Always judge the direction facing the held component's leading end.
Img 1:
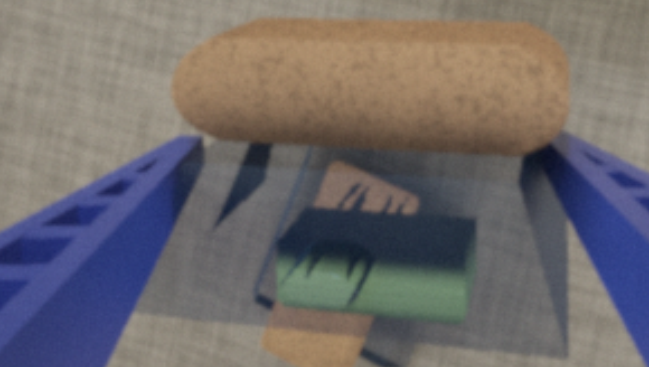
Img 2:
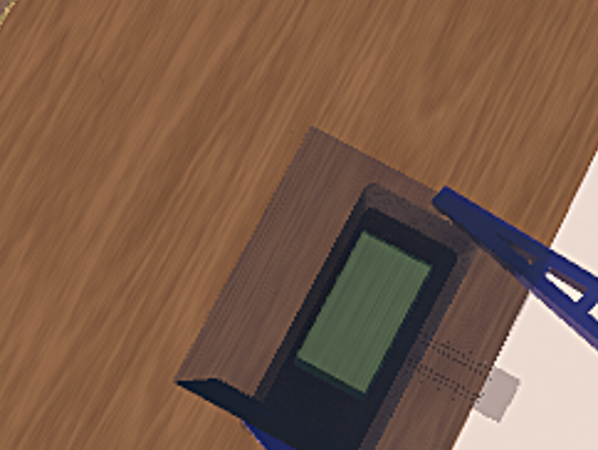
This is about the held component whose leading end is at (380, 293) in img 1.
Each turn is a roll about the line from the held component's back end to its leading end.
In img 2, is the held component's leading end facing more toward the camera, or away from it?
toward

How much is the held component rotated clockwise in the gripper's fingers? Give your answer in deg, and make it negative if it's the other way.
-13

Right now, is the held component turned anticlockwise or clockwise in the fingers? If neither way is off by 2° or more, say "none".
anticlockwise

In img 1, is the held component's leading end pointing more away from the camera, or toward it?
away
